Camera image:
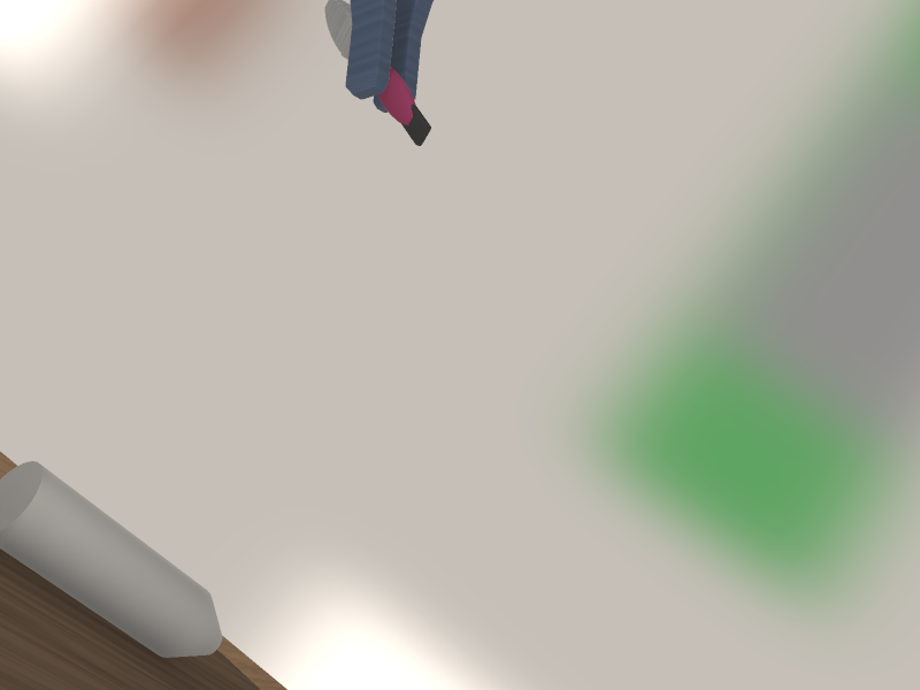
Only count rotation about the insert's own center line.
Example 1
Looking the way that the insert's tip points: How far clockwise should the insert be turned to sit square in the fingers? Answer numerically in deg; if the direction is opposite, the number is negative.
-12.7
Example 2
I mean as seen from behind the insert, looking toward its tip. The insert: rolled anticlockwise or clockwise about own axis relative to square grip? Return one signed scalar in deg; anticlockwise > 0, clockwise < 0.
-12.7
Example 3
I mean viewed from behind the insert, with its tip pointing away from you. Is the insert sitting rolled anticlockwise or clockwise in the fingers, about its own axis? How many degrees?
Clockwise, 12.7°
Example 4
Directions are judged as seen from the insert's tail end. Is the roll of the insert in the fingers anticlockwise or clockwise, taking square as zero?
Clockwise
